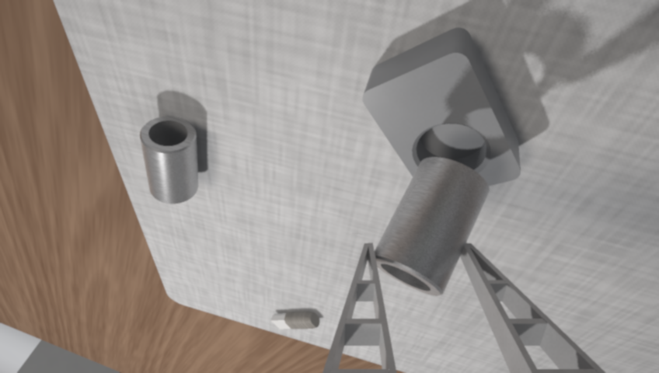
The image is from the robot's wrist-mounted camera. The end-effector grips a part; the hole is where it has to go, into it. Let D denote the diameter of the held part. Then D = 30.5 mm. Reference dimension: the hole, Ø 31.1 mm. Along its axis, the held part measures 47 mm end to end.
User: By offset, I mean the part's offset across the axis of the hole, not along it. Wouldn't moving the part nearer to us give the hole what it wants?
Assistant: No
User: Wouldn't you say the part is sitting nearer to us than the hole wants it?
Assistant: Yes
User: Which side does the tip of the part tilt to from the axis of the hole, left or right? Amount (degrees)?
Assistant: 18.7° right
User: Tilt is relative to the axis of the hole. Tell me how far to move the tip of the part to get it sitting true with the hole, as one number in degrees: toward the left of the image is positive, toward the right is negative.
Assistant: 18.7°
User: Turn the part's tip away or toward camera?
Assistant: away
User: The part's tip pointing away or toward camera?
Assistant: toward
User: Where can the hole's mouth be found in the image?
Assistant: (450, 153)
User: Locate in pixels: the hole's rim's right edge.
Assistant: (486, 155)
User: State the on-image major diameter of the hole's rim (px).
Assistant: 71
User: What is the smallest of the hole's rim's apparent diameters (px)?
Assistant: 52
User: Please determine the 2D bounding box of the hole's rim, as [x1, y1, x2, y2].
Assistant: [415, 126, 486, 178]
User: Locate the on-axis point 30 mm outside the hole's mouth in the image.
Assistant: (446, 201)
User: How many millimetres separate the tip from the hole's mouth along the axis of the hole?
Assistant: 18.4 mm
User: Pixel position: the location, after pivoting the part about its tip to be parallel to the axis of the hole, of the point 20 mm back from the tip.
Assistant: (450, 213)
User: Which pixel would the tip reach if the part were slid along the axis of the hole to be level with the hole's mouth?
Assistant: (455, 150)
